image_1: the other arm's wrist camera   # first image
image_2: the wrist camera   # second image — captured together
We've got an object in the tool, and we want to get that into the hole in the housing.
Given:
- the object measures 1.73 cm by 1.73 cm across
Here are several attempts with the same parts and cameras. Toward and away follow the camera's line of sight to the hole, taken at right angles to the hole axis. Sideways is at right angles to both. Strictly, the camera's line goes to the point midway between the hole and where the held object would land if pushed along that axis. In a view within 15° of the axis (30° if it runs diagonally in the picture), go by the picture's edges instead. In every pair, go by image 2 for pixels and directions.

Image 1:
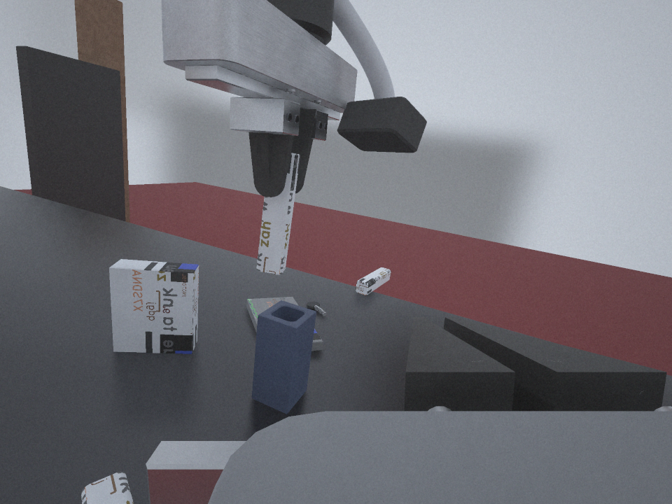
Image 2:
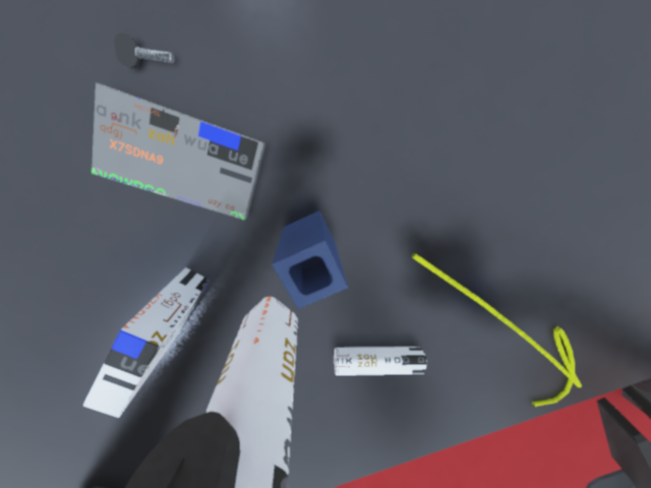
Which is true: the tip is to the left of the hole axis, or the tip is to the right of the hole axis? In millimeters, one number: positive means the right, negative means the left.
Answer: -15.6
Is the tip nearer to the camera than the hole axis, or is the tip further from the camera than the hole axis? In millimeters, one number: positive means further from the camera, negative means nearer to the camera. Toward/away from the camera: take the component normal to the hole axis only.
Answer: 7.4
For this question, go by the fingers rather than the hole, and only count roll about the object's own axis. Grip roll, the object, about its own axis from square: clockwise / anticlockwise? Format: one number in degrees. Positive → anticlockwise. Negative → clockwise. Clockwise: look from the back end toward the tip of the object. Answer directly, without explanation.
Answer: 20
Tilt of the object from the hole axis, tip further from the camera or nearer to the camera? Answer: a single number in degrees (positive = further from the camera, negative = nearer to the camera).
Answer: 2

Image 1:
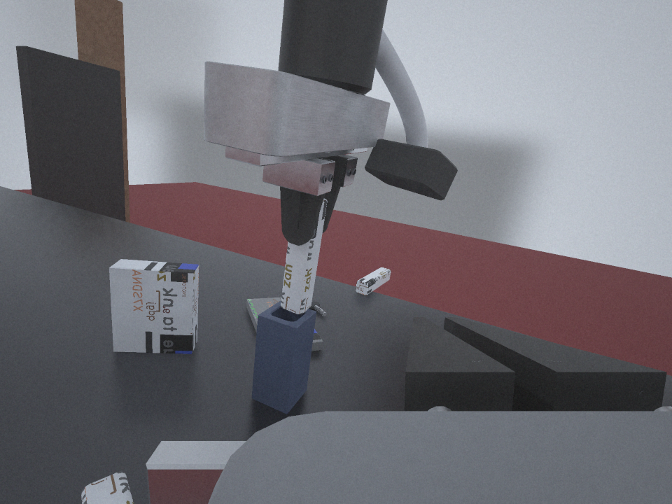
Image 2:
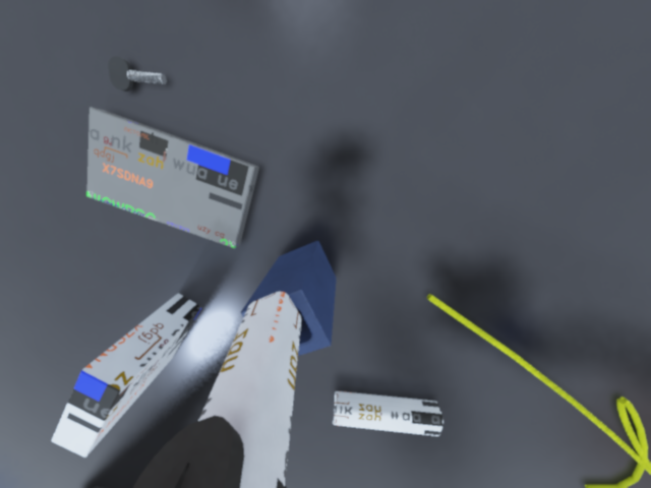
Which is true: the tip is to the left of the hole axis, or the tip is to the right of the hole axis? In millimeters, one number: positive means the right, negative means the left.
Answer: -6.5
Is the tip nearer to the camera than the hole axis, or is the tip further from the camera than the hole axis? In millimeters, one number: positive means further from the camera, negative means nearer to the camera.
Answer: -6.9
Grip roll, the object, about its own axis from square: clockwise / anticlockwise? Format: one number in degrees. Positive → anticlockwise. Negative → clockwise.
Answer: 0
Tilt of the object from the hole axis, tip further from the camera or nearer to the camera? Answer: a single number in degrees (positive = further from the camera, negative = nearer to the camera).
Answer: -1
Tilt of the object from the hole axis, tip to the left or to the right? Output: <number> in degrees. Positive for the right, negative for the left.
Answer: -6

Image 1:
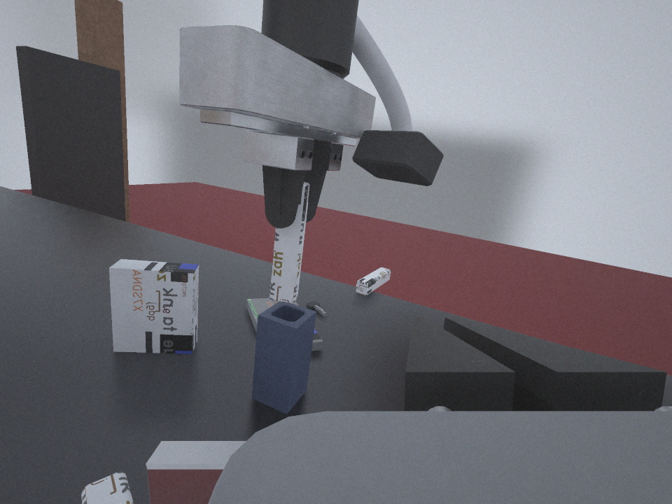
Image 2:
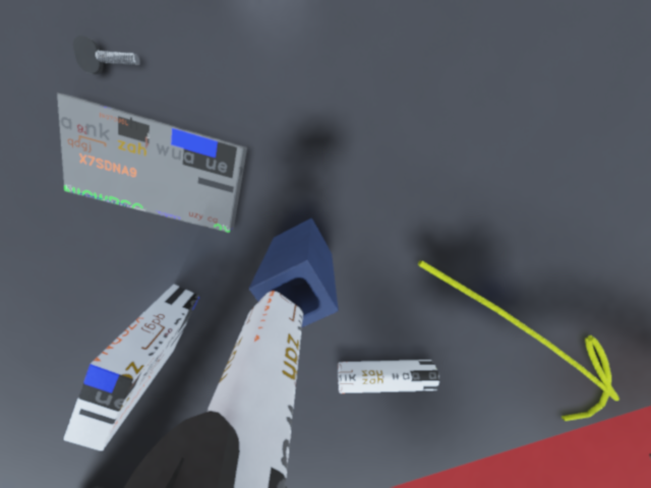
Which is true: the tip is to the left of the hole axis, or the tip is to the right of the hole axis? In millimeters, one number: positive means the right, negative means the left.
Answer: -6.4
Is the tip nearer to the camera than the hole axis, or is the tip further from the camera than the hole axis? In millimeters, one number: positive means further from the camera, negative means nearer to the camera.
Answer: 1.7
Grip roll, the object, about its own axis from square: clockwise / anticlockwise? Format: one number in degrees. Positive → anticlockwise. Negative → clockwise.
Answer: 24
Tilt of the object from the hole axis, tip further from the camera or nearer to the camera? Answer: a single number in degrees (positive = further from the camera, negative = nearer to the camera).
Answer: 0
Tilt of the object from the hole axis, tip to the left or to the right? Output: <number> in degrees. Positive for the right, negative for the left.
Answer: 0
